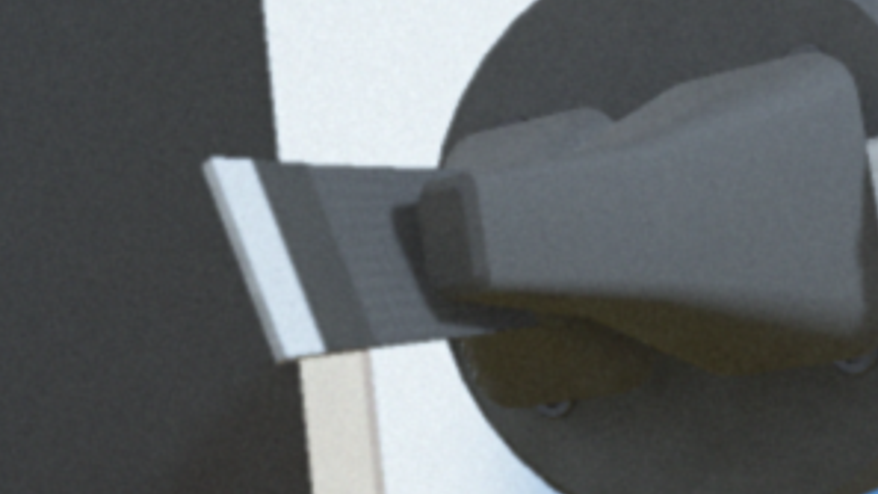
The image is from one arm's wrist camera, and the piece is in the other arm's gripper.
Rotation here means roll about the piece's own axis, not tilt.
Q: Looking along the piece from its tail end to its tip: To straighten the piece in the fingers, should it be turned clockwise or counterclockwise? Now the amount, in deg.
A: counterclockwise, 16°
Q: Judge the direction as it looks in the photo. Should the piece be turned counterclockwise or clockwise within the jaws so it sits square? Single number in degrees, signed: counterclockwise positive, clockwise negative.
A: -16
